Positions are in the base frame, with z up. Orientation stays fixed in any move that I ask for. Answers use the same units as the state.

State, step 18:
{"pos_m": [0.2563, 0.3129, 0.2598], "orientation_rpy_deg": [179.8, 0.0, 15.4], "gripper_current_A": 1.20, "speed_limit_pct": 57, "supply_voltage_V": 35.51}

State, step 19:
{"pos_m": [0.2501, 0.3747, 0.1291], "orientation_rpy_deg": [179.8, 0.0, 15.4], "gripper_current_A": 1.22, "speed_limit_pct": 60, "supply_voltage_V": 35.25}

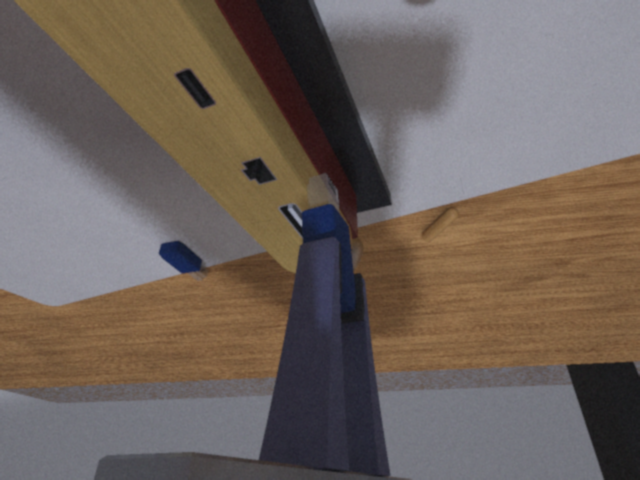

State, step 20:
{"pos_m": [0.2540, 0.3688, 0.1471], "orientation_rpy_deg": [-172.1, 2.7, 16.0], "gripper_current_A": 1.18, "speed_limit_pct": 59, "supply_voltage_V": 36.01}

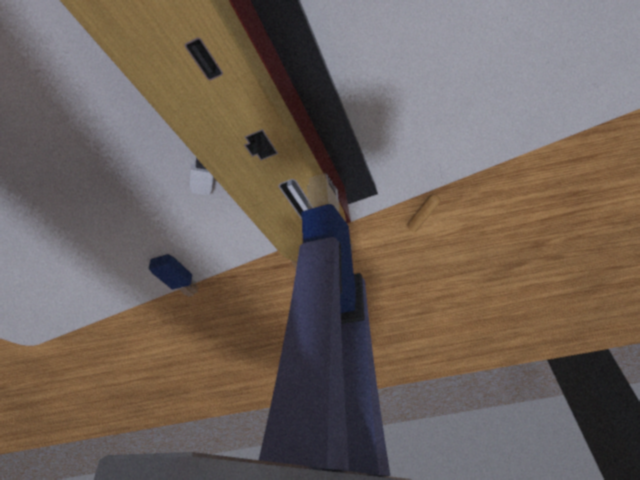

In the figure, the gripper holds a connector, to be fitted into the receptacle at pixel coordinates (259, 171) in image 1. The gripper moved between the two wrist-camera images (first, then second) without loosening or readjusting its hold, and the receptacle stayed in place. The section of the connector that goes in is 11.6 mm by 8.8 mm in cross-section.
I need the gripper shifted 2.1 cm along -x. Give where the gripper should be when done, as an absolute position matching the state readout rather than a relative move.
[0.2330, 0.3688, 0.1471]
